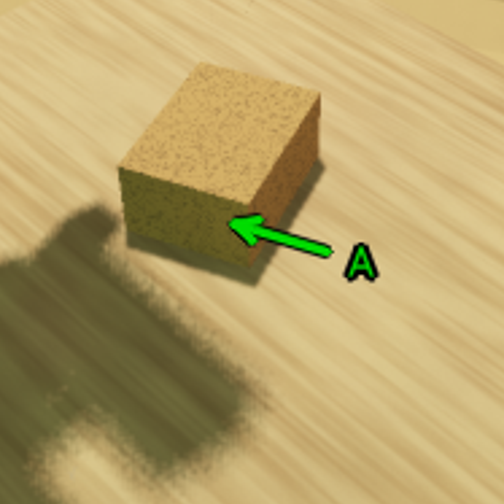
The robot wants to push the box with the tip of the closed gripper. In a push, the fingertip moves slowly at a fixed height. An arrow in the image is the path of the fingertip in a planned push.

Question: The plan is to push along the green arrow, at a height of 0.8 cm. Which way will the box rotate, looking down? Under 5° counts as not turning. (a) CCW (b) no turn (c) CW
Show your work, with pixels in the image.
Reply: The push goes from [327, 251] to [235, 224].
In the image, it goes mostly left.
The center of mass is at [223, 160]. Projected to the push's height, it's at [224, 175].
The push's line passes below the center of mass.
Pushing left, below the center of mass, turns it clockwise.
Answer: c
